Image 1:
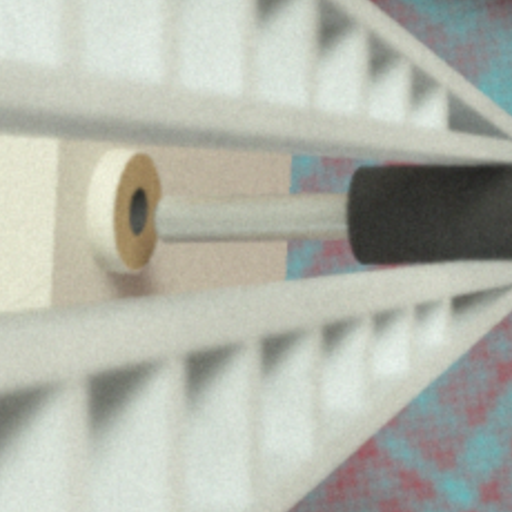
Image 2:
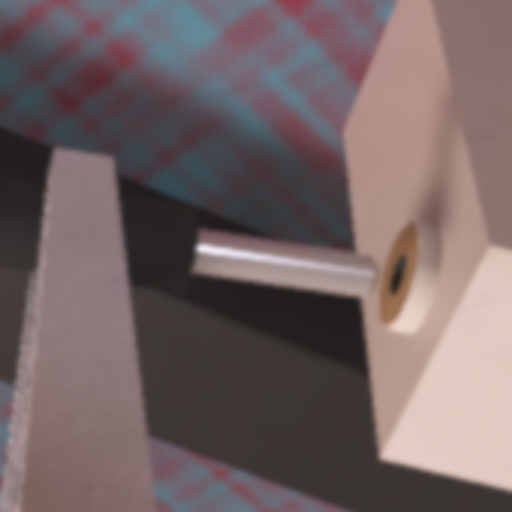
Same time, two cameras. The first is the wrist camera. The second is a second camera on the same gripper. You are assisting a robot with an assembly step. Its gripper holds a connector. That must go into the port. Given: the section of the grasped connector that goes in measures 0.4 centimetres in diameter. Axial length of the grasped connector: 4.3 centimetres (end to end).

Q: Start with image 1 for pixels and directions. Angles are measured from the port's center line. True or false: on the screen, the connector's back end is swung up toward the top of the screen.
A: True
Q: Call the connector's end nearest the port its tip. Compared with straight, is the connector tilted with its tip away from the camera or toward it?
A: It's tilted with its tip away from the camera.
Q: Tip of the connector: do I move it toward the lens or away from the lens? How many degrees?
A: Toward the lens, 4°
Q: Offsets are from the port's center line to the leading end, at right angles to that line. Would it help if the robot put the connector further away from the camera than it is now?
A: Yes
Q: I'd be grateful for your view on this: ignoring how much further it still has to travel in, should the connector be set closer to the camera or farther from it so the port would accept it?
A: farther
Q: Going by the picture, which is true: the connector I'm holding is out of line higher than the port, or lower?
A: lower
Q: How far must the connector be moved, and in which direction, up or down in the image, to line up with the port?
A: 0.6 mm up
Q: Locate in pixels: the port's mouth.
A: (138, 211)
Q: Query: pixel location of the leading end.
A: (159, 220)
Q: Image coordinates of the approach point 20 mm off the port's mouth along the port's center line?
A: (365, 221)
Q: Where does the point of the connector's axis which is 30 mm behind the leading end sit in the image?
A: (503, 212)
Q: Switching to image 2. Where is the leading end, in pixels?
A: (374, 277)
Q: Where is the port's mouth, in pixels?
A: (398, 274)
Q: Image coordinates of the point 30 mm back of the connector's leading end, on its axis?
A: (61, 230)
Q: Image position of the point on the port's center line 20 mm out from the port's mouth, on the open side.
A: (198, 224)
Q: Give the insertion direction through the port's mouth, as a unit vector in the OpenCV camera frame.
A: [0.97, 0.24, 0.07]
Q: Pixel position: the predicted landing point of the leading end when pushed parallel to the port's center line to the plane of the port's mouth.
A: (402, 284)
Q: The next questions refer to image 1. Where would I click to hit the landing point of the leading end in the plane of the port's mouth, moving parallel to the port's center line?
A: (127, 218)
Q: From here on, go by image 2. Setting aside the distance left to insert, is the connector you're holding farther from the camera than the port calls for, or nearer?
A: Nearer
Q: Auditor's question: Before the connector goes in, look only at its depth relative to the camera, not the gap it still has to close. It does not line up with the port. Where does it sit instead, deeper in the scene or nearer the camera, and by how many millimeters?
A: Nearer the camera, 2.2 mm
